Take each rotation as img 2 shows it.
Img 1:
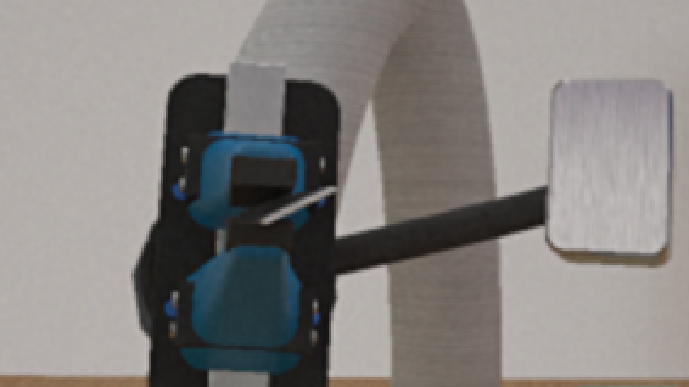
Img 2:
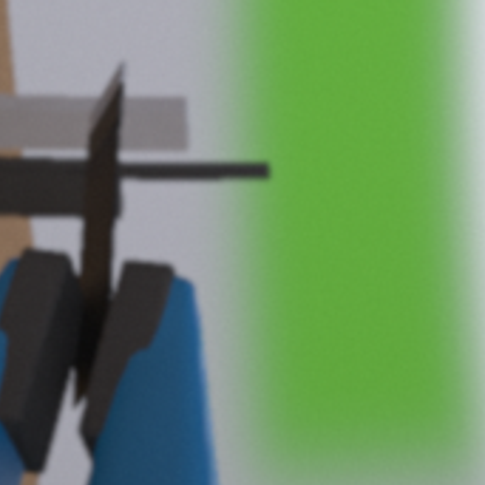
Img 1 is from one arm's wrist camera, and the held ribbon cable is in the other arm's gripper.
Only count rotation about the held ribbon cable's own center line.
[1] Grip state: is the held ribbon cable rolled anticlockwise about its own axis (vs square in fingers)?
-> no
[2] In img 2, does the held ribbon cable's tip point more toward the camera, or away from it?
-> away
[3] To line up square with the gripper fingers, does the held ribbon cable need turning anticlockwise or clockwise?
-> anticlockwise
